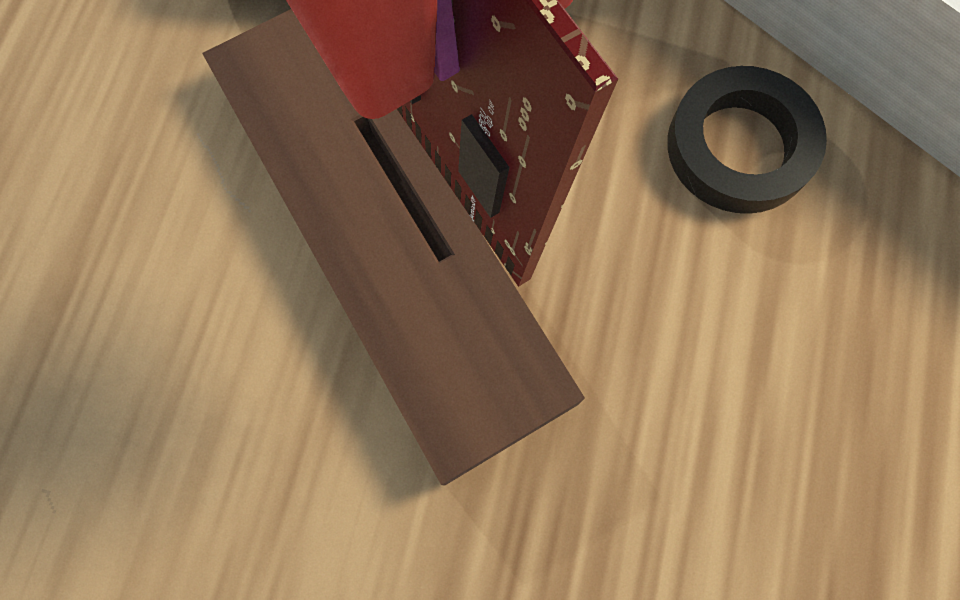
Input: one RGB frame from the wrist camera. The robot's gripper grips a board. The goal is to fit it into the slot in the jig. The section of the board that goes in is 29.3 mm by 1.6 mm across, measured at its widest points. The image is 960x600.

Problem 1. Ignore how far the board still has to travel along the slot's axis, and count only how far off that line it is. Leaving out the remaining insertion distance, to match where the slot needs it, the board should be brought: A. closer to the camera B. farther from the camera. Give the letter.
B
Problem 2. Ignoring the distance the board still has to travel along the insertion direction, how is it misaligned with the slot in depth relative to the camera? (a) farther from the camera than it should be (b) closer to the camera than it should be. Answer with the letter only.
b
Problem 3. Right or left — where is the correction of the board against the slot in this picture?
Left
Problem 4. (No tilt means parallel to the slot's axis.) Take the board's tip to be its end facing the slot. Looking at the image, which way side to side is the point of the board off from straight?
Left
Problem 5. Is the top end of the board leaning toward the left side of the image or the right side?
Right side
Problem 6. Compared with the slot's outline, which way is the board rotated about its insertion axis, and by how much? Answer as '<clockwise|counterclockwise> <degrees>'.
counterclockwise 3
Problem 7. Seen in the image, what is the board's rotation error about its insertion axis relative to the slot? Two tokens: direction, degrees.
anticlockwise 3
